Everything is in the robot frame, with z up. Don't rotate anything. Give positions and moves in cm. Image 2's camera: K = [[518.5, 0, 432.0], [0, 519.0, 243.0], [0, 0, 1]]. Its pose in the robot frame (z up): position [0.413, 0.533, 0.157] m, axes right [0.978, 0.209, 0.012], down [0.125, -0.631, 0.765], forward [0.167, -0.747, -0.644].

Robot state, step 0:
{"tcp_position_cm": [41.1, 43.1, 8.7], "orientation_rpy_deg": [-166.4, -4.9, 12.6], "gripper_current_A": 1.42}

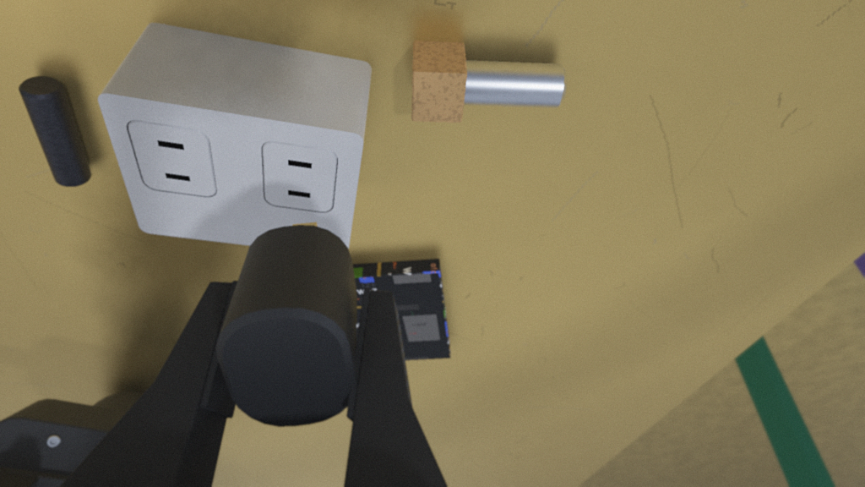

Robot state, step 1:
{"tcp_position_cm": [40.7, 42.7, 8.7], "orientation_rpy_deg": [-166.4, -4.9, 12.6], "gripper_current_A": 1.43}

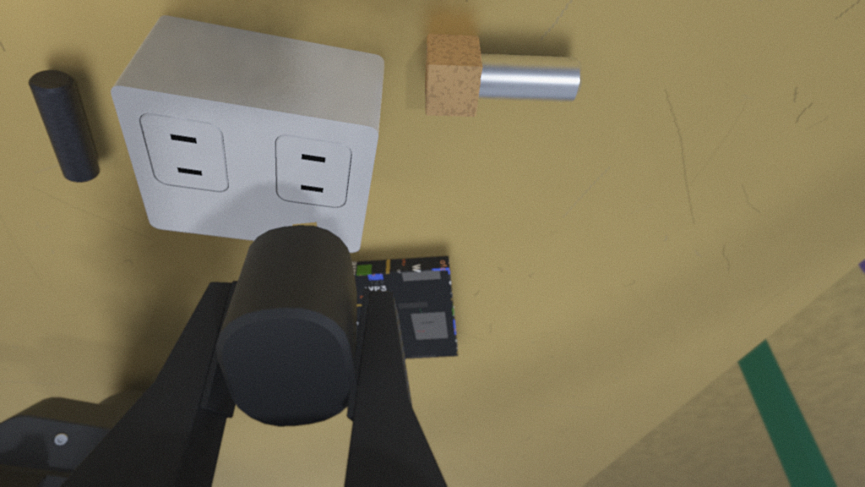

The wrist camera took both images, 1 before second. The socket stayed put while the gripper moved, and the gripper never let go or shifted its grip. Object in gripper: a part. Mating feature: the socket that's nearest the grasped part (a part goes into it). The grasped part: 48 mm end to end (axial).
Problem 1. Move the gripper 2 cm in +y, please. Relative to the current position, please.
[0.0, 2.0, 0.0]

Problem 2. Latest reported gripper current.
1.43 A
